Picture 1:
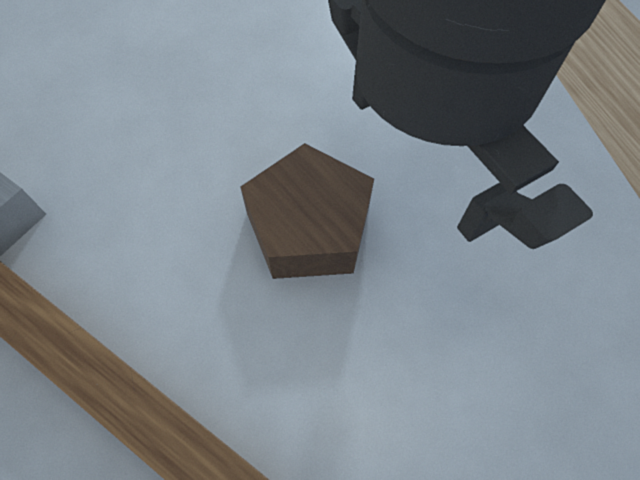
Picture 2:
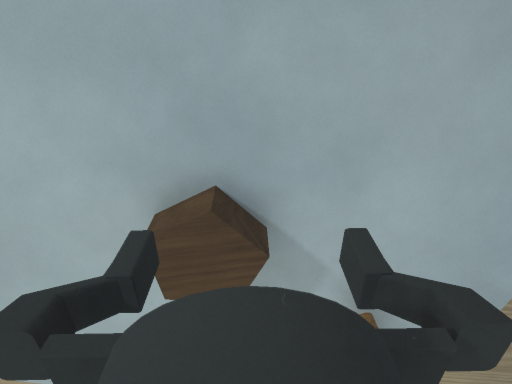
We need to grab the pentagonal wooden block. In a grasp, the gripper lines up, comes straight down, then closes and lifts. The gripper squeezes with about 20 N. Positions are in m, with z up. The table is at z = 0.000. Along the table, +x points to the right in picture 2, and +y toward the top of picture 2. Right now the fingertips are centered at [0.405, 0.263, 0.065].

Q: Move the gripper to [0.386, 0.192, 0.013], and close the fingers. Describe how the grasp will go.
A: It's held firmly, and lifts cleanly.

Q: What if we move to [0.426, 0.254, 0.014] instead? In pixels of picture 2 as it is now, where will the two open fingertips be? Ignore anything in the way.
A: [223, 199] and [352, 198]

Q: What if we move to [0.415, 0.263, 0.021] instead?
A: [198, 192] and [337, 191]

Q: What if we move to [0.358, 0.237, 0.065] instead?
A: [53, 298] and [222, 295]
